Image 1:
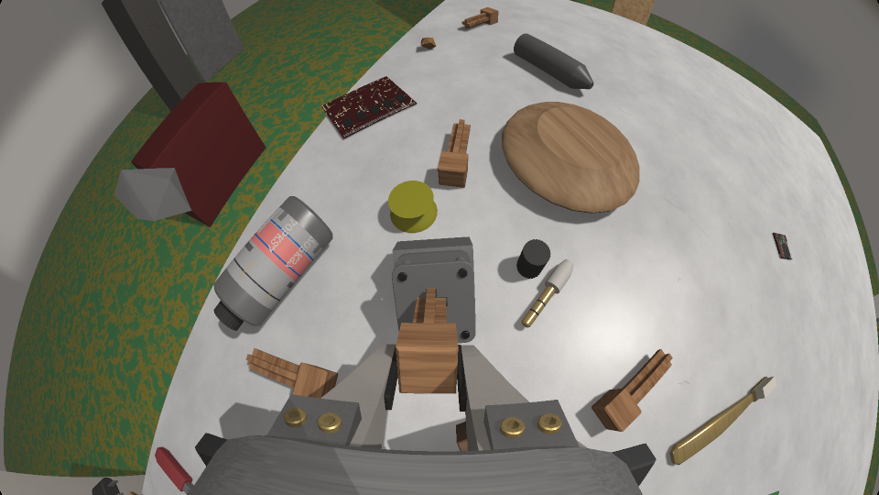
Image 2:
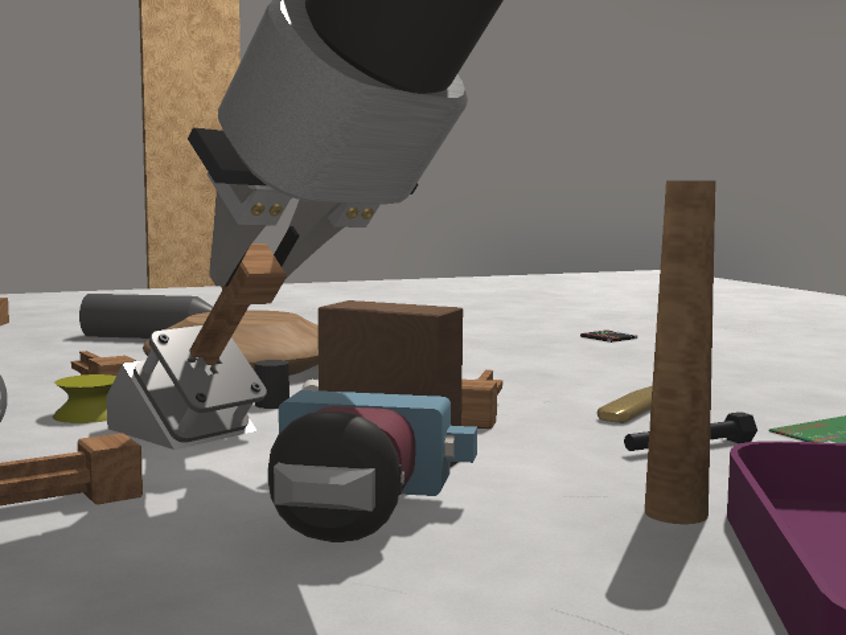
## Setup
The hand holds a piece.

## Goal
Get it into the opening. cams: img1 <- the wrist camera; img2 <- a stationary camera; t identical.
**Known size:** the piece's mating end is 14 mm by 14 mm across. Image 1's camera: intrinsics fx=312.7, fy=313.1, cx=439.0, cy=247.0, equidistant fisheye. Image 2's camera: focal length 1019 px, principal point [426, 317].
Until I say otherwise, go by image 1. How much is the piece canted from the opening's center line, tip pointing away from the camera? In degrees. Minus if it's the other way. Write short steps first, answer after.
If it were straight, the piece would be seen about 24° from end-on
It's seen about 24° from end-on
Its back end leans 24 - 24 = 0°
Answer: 0
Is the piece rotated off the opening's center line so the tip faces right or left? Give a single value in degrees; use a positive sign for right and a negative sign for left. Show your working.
Tip at [431, 301]
50 mm back along its center line: [427, 360]
If it were straight, that would be at [427, 359]
The difference has a component of 0.1 px right
At about 2.91 px/mm, that's 0.1 / 2.91 = 0.0 mm
Its back end leans asin(0.0 / 50) = 0° that way
Answer: 0
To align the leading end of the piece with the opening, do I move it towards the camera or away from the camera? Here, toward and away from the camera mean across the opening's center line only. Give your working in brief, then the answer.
Image 1: tip at [431, 301], opening at [431, 303]
Image 2: tip at [204, 353], opening at [204, 361]
Let g be the gap along the axis, d the offset away from image 1's camera, and s the offset to the right in image 1
s ≈ -0.3 mm
In image 1 it looks -0.9 mm out along the axis: 0.41 g + 0.91 d = -0.9
In image 2 it looks 3.0 mm out along the axis: 0.76 g - 0.48 d + 0.43 s = 3.0
Solving: g = 2.7 mm, d = -2.2 mm
Answer: Away
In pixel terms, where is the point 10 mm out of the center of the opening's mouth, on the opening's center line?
[431, 312]
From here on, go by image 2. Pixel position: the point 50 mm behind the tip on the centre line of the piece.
[250, 271]
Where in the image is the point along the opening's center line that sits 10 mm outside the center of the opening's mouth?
[213, 345]
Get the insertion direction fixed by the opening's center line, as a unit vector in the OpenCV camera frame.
[-0.49, 0.69, 0.53]
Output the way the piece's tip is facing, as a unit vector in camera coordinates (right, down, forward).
[-0.49, 0.69, 0.53]
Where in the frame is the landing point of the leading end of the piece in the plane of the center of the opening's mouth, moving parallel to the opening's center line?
[202, 357]
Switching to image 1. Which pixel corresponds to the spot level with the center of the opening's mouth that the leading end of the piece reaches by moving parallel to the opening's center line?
[431, 299]
